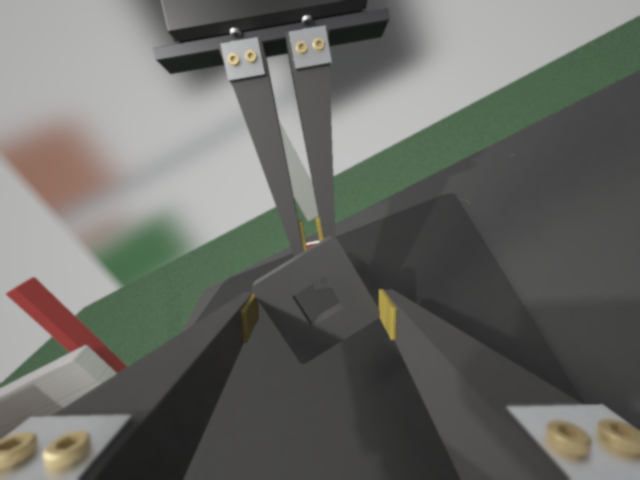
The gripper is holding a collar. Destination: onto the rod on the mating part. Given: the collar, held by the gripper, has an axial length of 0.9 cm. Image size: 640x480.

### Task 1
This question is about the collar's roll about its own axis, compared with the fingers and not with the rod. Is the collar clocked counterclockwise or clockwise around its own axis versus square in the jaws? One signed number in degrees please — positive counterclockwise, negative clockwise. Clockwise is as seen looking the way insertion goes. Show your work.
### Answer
Across its leading end, its midline runs from (277, 321) to (355, 272)
Square in the fingers, that would run from (269, 298) to (361, 294)
So it's rolled about 30° counterclockwise
Answer: 30
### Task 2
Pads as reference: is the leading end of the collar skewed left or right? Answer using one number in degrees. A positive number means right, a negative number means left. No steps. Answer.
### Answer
-5
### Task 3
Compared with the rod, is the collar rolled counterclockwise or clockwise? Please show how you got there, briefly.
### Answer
Across its leading end, its midline runs from (277, 321) to (355, 272)
Matched to the rod, that would run from (270, 306) to (360, 287)
So it's rolled about 20° counterclockwise
Answer: counterclockwise
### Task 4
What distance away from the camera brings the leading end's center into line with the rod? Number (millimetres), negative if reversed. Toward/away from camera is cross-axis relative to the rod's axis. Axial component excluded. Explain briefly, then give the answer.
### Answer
Leading end at (316, 296), rod at (320, 281)
Gap along the axis ≈ 1.5 mm
Pushed straight on, it lands at (316, 295)
Its miss has a component of 14.0 px farther from the camera
Scale that way ≈ 1.98 px/mm
Offset = 14.0 / 1.98 = 7.1 mm
Answer: -7.1
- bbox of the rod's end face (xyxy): [311, 272, 329, 289]
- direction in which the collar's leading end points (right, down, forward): [-0.10, -0.13, 0.99]
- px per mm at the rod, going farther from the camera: 2.0
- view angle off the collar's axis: 17°
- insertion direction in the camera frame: [-0.06, -0.15, 0.99]
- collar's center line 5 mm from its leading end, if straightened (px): (316, 299)
